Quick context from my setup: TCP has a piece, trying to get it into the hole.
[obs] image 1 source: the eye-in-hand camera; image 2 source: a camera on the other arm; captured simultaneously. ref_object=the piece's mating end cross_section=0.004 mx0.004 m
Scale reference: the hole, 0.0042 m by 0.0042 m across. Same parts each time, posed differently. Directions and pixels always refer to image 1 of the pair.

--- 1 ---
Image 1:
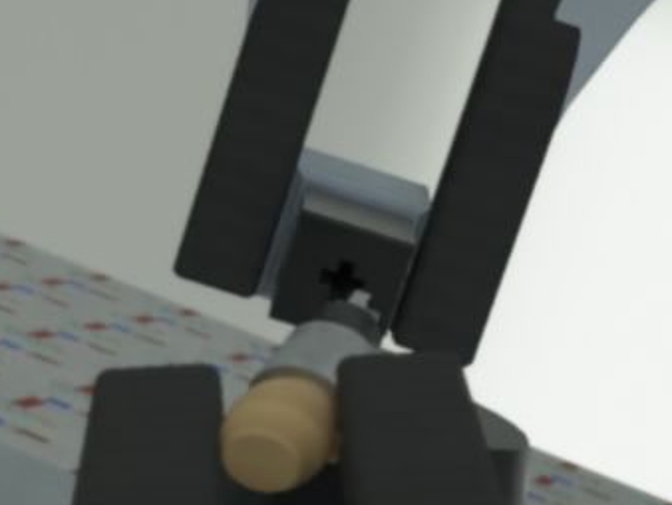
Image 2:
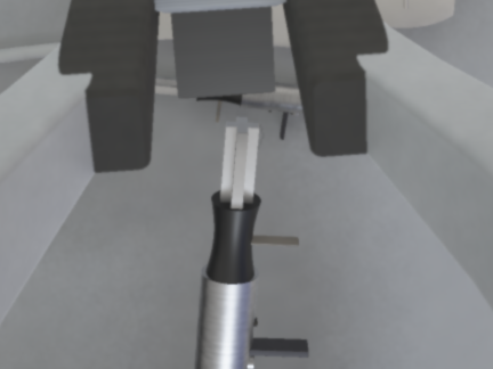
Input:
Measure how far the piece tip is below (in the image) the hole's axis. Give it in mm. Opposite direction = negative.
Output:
0.8

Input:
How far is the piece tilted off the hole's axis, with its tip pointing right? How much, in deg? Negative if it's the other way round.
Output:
6

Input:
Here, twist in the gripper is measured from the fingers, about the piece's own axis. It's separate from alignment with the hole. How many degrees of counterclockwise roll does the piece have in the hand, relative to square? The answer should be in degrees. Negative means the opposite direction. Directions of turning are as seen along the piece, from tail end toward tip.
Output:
-20

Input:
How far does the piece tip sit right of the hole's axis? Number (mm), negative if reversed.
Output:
1.5
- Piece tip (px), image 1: (356, 312)
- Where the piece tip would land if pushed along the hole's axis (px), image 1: (356, 291)
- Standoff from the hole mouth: 7.8 mm

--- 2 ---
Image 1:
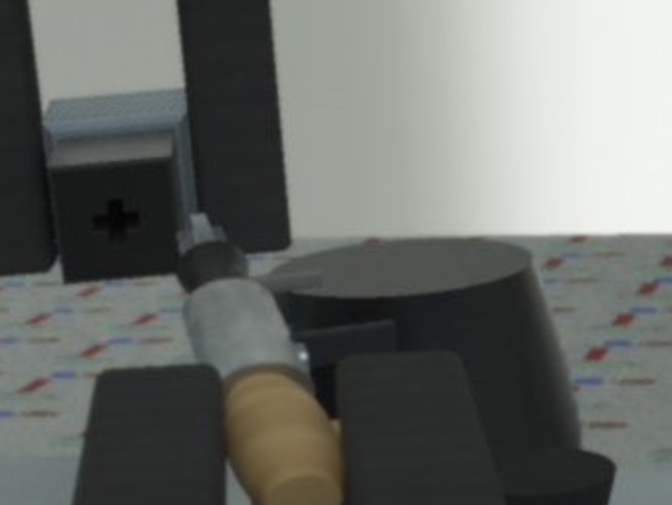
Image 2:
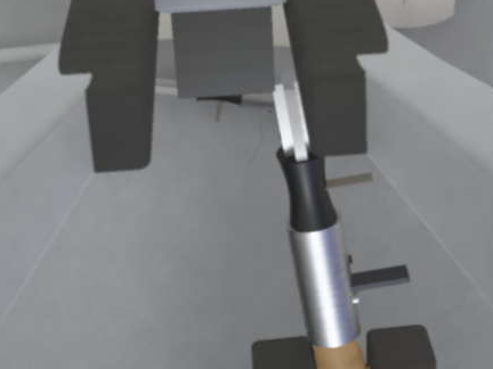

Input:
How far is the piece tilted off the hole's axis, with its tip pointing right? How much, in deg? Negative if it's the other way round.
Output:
-7

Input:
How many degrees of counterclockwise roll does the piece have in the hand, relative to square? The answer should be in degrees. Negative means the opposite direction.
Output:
2

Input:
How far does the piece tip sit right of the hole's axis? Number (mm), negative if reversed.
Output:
7.5
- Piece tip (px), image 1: (199, 235)
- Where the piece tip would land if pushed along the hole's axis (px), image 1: (199, 228)
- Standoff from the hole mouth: 2.4 mm

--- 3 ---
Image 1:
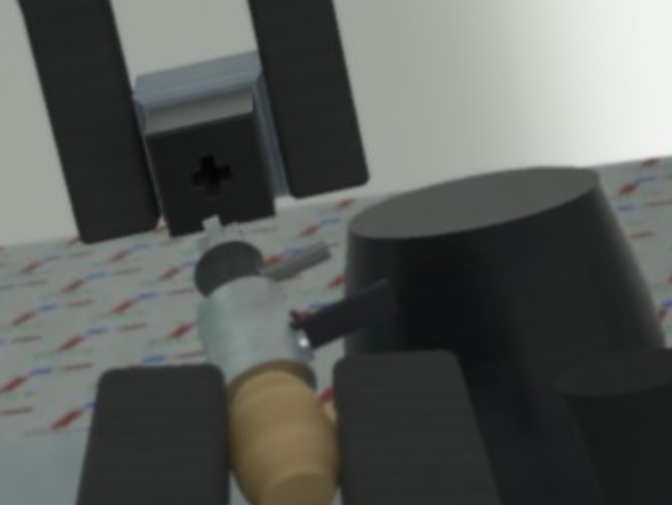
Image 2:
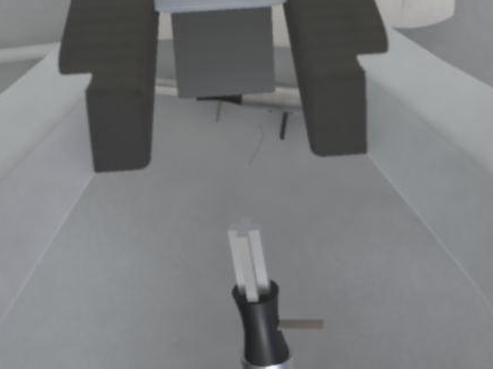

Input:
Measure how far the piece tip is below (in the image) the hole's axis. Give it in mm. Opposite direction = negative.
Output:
-0.5

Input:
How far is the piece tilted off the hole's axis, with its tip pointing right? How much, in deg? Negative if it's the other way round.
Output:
-5

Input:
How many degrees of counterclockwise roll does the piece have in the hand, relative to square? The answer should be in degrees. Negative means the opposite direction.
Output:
21

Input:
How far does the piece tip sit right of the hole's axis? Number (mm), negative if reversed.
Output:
1.0
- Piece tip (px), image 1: (219, 237)
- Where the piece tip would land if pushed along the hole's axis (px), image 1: (221, 172)
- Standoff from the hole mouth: 22.8 mm

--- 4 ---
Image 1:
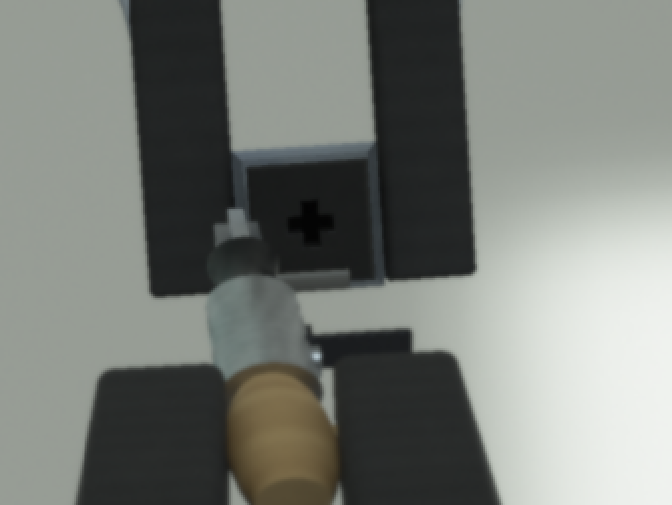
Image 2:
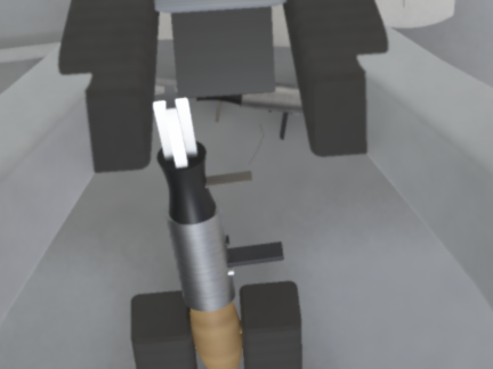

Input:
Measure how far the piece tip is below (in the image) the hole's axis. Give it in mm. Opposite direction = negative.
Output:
0.4

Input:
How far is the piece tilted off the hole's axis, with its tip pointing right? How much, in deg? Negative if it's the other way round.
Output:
-4

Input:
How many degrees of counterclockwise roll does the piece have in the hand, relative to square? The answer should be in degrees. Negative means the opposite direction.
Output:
0

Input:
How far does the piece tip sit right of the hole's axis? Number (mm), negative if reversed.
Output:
-6.8
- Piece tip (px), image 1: (235, 229)
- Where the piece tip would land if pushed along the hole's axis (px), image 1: (236, 228)
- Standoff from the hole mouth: 2.8 mm
